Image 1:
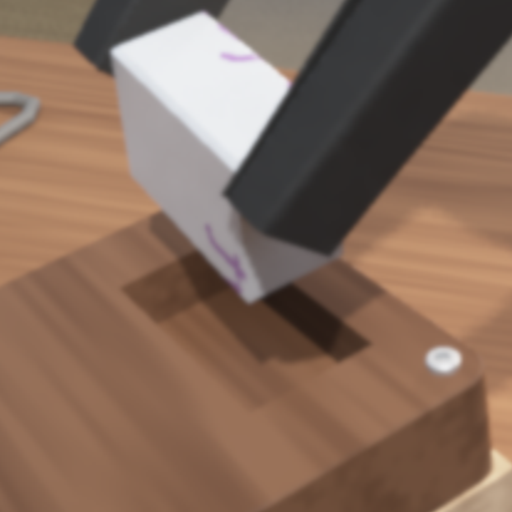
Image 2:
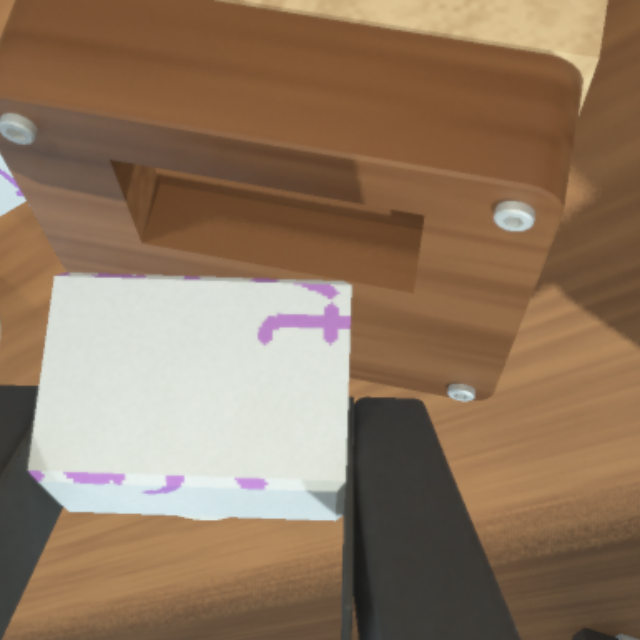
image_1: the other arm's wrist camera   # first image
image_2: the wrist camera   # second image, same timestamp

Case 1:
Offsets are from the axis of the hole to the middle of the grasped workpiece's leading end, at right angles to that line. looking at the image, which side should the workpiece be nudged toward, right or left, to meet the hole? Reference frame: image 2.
right

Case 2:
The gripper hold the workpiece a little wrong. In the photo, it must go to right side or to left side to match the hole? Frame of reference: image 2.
Right side

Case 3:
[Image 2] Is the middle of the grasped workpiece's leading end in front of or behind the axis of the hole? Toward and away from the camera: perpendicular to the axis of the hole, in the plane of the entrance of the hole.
In front

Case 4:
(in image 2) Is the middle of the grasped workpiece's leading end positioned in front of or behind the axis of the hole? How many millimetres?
3.3 mm in front
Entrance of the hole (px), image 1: [238, 314]
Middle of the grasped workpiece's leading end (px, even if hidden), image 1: [232, 217]
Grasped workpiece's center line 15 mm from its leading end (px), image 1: [224, 140]
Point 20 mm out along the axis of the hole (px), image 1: [216, 205]
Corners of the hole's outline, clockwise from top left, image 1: [118, 288], [229, 234], [373, 344], [249, 413]
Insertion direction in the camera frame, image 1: [0.17, 0.87, 0.47]
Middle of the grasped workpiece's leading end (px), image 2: [210, 302]
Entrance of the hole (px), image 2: [270, 230]
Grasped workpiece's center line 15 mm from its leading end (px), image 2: [201, 415]
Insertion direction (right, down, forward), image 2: [0.21, -0.92, 0.33]
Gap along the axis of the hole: 13.9 mm
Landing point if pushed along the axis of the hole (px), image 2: [237, 208]
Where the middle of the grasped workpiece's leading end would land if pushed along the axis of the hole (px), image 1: [247, 290]

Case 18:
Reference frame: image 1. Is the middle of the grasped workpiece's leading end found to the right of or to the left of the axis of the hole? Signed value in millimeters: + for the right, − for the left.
2.0

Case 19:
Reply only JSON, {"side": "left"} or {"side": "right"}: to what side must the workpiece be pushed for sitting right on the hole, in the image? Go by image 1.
{"side": "left"}
